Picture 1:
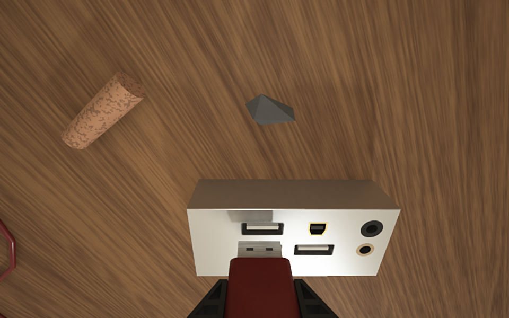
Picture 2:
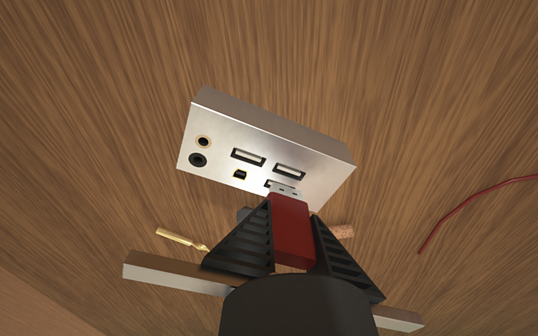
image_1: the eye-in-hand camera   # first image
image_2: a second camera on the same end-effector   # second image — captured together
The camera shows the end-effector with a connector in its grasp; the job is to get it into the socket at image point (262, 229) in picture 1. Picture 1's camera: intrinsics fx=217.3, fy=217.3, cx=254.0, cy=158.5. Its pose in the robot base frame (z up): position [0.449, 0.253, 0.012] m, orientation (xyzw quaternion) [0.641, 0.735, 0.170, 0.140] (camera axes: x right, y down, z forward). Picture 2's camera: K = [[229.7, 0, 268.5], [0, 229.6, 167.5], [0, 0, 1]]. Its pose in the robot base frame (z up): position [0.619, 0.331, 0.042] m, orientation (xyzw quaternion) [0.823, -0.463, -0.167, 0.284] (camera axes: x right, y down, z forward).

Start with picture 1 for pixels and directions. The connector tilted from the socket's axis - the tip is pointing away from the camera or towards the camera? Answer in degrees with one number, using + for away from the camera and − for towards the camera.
0.0

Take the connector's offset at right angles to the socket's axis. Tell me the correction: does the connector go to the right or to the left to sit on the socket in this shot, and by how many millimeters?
To the right, 2.2 millimeters

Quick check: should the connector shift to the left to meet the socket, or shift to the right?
It should shift to the right.

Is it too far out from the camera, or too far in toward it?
Too far out from the camera, 4.8 mm.

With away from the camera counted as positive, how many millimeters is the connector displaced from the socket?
4.8 mm

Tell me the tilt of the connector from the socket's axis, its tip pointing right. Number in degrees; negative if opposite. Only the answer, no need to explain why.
0.0

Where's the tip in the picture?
(259, 246)

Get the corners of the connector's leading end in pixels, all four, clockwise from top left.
(238, 240), (280, 240), (279, 251), (238, 251)

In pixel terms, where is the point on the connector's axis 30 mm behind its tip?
(261, 309)

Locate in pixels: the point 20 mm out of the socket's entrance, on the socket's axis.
(264, 262)

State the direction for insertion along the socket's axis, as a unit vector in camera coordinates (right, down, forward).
[-0.01, -0.43, 0.90]

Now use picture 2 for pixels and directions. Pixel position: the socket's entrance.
(279, 187)

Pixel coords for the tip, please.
(285, 189)

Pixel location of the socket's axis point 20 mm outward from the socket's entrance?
(280, 209)

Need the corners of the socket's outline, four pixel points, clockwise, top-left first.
(267, 178), (295, 188), (290, 195), (262, 186)

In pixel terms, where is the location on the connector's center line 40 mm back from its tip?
(288, 243)

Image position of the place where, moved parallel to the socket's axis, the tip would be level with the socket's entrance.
(284, 183)

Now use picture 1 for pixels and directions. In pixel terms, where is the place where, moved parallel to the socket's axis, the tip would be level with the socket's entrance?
(258, 236)
